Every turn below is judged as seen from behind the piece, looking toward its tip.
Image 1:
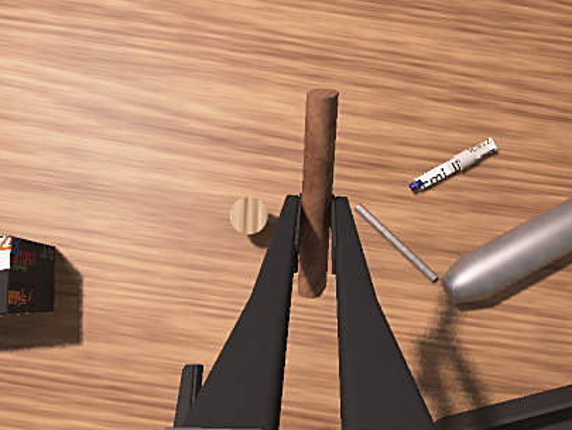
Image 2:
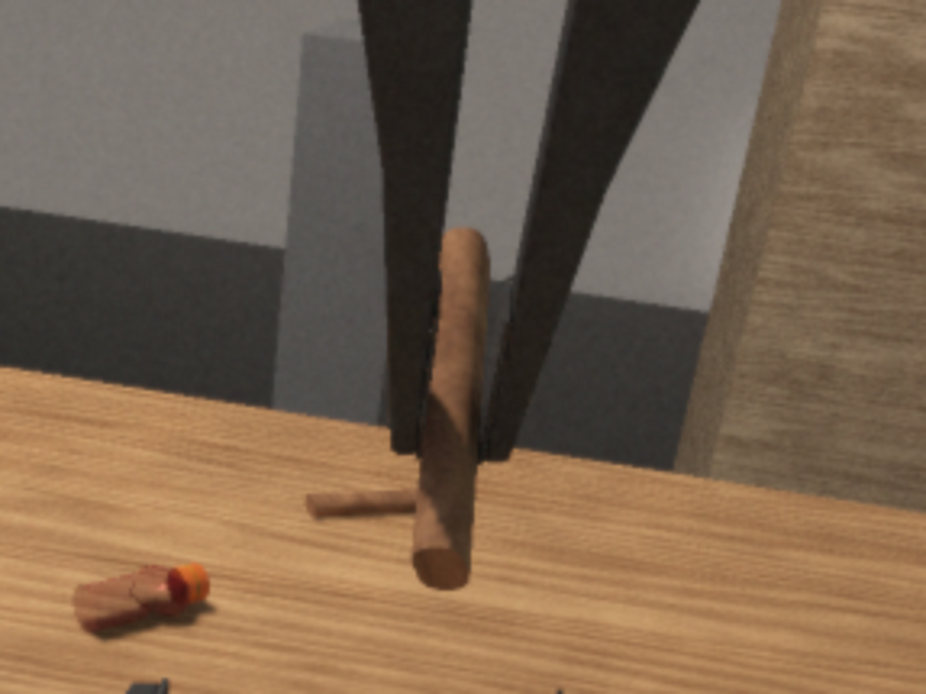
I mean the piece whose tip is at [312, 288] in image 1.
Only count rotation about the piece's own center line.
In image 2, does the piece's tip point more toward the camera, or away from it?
toward

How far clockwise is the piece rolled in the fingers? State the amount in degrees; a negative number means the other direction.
+16

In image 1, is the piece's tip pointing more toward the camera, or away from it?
away
